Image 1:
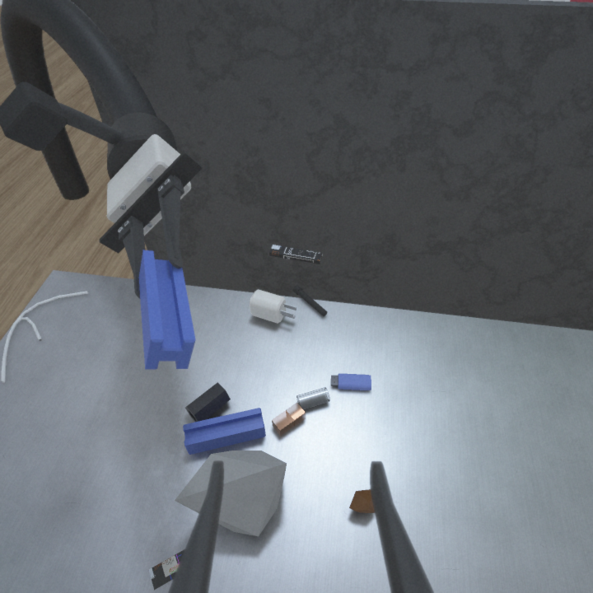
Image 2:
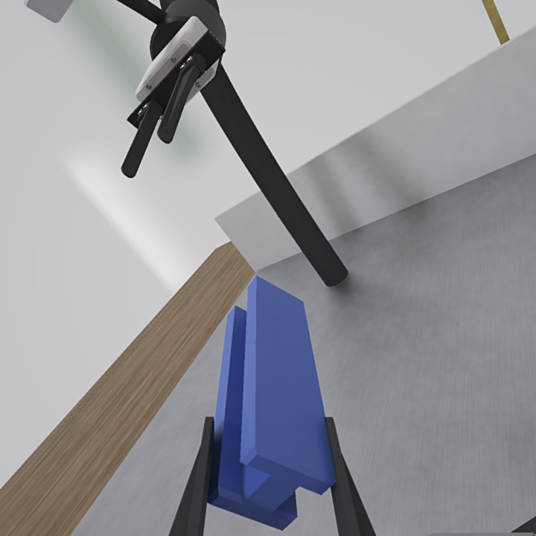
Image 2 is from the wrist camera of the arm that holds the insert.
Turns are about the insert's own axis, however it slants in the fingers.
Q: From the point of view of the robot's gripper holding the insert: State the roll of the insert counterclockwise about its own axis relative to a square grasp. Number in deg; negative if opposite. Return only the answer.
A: -31
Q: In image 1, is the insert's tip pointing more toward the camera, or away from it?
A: toward
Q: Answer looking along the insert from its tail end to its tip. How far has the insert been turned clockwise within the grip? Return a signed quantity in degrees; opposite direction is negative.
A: +31
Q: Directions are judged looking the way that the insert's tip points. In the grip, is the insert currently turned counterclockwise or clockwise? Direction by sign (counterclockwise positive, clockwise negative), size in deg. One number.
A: -31
